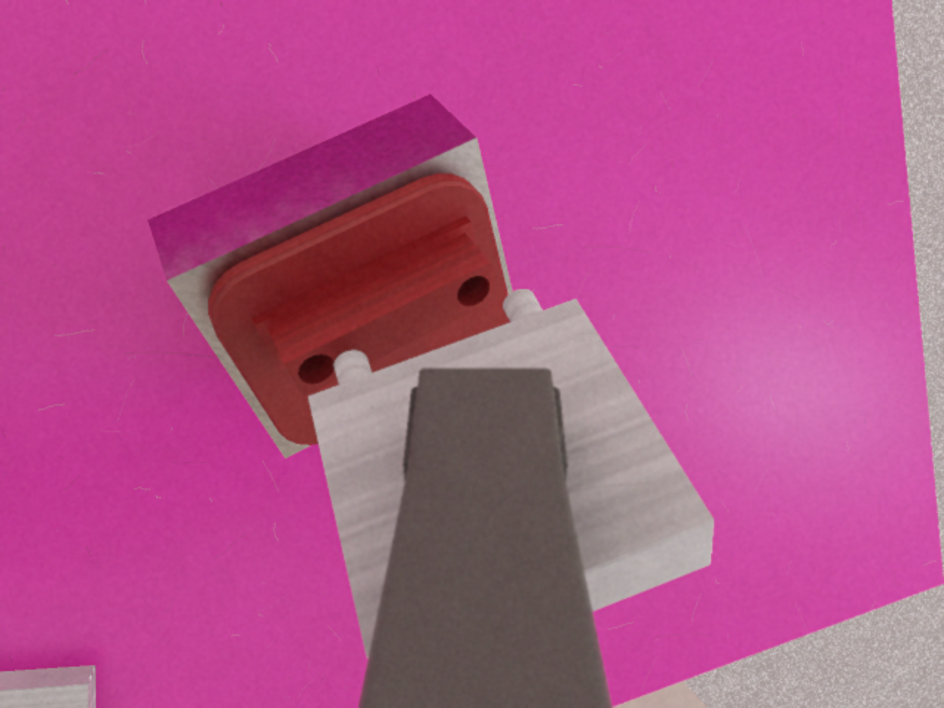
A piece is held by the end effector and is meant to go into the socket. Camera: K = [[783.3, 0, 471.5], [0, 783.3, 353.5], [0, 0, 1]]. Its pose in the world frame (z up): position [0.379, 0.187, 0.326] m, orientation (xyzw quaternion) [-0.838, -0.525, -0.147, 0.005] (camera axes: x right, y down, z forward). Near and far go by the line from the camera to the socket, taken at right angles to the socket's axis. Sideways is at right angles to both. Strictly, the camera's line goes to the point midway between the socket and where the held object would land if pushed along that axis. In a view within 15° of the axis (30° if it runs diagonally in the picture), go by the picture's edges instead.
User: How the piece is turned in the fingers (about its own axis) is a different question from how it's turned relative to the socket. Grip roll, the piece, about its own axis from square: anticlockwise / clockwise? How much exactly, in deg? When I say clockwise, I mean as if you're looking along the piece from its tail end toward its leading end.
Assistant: 11.8° anticlockwise
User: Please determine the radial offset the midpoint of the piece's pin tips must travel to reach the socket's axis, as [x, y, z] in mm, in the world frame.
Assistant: [-0.1, -6.6, 0.0]
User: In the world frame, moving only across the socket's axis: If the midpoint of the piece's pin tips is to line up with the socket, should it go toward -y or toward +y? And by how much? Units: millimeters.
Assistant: 7 mm -y
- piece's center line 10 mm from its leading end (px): [448, 363]
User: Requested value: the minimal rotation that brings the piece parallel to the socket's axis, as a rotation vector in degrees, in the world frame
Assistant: [-7, -1, 5]
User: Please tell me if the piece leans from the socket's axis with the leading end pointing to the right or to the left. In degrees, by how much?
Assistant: 8.6° right
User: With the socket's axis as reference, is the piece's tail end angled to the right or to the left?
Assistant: left
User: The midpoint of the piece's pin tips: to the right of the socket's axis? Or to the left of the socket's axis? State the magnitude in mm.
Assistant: 6 mm right
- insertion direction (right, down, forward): [-0.43, -0.60, 0.67]
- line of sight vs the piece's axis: 44.8°
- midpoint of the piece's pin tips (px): [434, 330]
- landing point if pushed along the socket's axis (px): [424, 315]
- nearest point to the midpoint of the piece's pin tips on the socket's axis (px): [406, 344]
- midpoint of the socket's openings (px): [396, 329]
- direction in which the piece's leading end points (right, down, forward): [-0.30, -0.67, 0.68]
